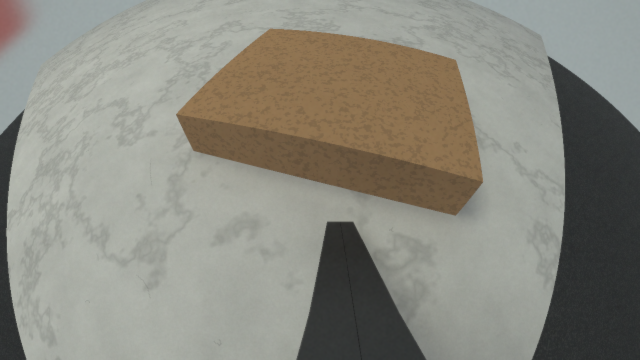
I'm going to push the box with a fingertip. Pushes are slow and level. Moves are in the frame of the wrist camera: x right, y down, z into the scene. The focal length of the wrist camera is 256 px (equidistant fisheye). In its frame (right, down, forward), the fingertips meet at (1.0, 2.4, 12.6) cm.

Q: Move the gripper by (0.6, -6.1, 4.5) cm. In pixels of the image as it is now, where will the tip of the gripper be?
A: (343, 125)

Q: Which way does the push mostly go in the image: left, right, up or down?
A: up

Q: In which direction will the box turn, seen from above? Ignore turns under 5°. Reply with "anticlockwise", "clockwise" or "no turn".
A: no turn

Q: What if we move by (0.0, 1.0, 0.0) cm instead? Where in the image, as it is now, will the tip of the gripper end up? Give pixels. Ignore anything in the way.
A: (339, 247)
